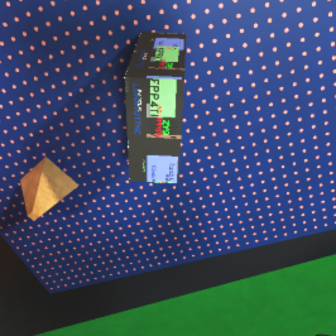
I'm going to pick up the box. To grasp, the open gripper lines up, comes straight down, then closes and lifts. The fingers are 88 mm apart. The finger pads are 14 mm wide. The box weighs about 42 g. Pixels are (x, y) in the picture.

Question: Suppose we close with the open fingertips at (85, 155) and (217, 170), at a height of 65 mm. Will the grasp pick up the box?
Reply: Yes.
